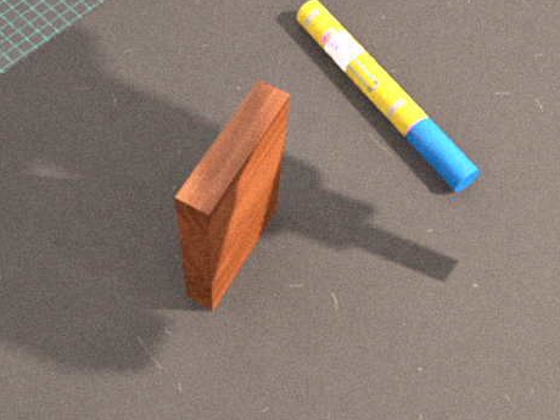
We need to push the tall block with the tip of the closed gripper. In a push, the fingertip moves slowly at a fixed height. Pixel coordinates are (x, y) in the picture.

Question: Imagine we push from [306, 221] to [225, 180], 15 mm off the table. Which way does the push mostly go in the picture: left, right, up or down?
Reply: left

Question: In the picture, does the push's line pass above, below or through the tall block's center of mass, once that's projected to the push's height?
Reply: Above it

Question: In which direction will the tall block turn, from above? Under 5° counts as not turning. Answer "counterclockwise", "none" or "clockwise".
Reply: counterclockwise
